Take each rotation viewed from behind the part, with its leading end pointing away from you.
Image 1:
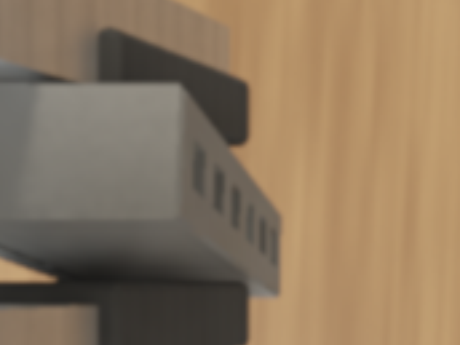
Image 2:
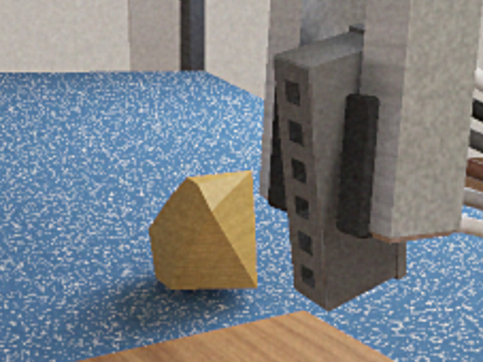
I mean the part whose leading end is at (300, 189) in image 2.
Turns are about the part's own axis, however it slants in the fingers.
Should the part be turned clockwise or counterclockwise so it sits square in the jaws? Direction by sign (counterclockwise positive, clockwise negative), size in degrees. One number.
-8
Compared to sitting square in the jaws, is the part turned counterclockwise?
yes
